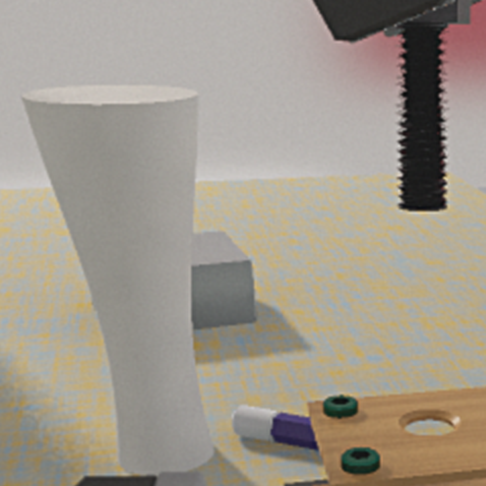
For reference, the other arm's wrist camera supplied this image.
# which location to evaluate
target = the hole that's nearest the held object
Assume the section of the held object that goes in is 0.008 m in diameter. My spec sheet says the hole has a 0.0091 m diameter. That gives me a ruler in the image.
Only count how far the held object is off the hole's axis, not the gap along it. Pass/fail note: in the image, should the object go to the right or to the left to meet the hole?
To the right
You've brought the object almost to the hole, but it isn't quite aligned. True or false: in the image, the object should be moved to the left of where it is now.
False
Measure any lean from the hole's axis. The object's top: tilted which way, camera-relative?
Away from the camera.
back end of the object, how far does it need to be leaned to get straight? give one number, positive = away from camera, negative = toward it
-4°
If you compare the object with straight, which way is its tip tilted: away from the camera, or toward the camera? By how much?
Toward the camera, 4 degrees
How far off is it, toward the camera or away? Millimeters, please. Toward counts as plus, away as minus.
+5.2 mm
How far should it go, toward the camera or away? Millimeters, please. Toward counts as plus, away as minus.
-5.2 mm
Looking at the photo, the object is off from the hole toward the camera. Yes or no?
Yes
